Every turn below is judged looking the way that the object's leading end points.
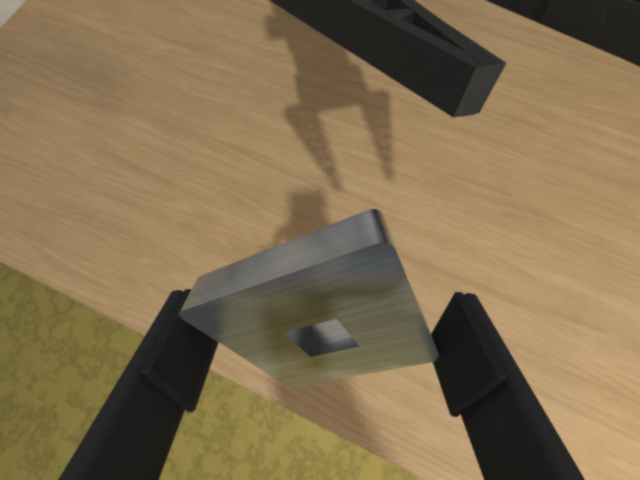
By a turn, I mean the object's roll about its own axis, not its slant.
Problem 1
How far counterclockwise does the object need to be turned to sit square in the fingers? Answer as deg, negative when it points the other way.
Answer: -26.7

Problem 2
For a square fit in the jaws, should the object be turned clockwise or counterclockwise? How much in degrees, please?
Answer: clockwise, 26.7 degrees
